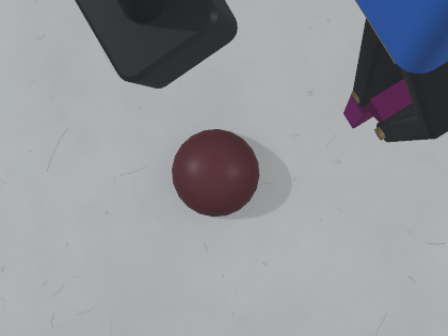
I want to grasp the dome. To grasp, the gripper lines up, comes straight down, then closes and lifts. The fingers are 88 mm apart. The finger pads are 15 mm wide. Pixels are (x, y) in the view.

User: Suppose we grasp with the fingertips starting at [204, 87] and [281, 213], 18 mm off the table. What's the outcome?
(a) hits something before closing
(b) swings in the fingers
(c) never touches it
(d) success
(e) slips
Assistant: e
